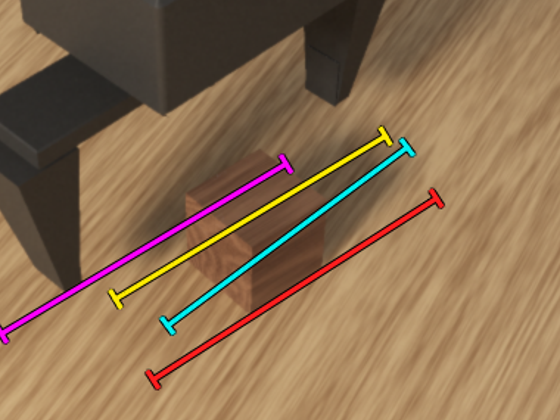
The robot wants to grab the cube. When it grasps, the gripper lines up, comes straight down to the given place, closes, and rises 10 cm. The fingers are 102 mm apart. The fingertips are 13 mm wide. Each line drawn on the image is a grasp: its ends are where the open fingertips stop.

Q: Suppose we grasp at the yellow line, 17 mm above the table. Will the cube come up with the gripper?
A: Yes
